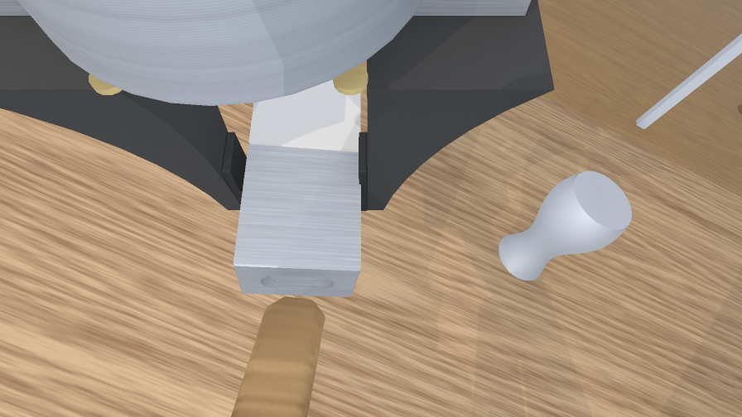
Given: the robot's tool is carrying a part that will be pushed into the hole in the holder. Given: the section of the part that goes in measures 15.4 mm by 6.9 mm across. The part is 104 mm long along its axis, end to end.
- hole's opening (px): (297,283)
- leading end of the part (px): (297,303)
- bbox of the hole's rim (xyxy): [260, 275, 334, 290]
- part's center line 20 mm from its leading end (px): (281,369)
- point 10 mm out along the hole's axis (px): (295,319)
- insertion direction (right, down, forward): [-0.01, -0.89, 0.46]
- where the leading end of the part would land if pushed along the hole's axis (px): (299,280)
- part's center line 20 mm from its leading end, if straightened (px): (293,384)
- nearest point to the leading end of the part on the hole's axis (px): (296,305)
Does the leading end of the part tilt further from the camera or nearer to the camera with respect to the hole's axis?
further
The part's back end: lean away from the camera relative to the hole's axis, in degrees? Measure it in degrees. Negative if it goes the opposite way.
-25
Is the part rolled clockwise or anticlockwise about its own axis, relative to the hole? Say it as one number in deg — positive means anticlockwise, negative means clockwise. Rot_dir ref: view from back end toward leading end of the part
5
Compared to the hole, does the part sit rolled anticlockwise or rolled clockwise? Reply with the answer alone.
anticlockwise
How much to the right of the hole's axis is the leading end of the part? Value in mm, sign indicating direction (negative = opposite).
0
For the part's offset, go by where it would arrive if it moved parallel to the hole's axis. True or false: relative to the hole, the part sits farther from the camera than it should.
False
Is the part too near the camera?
Yes
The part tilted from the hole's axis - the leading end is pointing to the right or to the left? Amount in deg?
right, 8°
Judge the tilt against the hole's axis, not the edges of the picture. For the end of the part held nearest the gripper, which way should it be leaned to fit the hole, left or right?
right
